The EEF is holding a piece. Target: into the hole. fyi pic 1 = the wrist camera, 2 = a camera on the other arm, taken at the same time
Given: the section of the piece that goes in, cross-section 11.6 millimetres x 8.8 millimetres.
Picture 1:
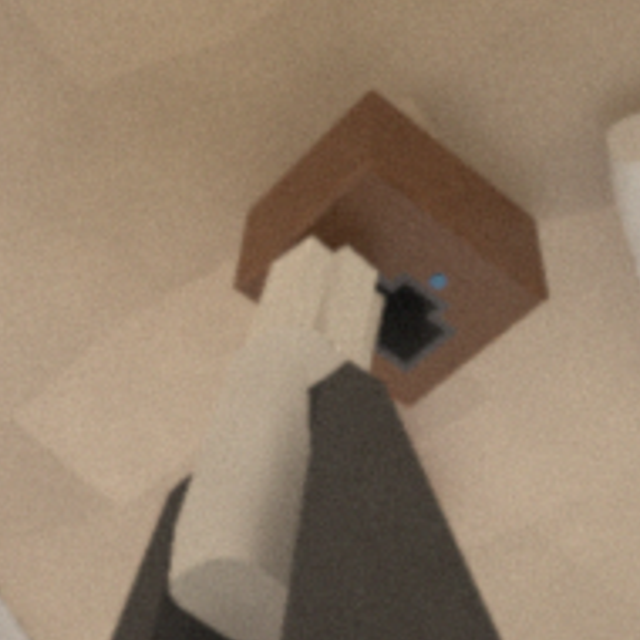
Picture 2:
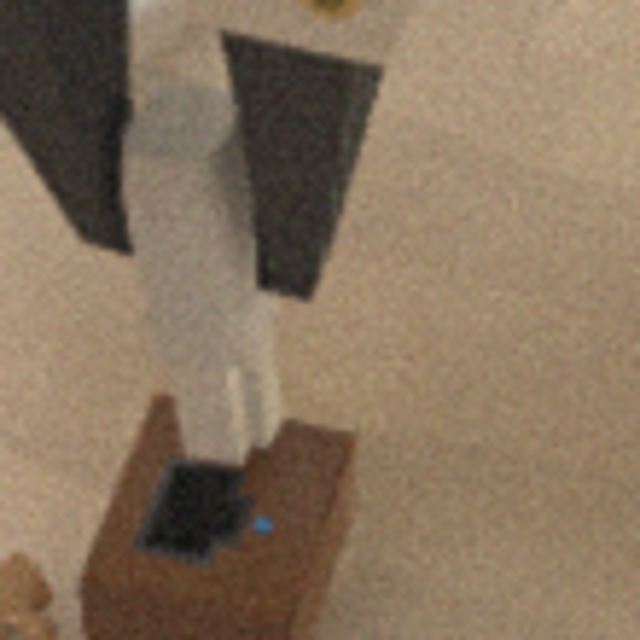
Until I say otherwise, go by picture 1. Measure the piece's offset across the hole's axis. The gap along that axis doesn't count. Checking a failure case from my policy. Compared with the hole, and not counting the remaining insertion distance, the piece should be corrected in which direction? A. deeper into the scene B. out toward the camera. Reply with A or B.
A

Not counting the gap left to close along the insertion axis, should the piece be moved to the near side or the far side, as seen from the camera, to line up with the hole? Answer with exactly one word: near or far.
far

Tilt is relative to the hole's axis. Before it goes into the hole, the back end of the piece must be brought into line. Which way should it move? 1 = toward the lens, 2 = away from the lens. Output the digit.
1

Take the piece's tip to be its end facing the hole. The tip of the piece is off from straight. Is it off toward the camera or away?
toward

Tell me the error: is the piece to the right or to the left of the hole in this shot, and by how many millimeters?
To the left, 7.3 millimeters

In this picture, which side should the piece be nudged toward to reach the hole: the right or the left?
It should be nudged toward the right.

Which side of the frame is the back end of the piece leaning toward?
Left

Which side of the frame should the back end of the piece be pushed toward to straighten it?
Right

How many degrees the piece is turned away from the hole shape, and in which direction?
4° clockwise
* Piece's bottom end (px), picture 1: (328, 279)
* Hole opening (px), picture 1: (389, 321)
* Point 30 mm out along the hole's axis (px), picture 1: (387, 514)
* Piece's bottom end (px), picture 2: (230, 426)
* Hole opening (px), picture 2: (189, 510)
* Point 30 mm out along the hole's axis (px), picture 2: (186, 325)
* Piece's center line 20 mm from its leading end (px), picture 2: (209, 293)
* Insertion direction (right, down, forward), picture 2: [0.06, 0.56, 0.83]
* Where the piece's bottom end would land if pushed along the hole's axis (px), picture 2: (230, 443)
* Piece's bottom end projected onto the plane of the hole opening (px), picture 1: (329, 264)

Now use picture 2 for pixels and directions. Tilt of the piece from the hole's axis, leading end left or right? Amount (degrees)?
7° right

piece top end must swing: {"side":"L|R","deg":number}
{"side":"R","deg":7}
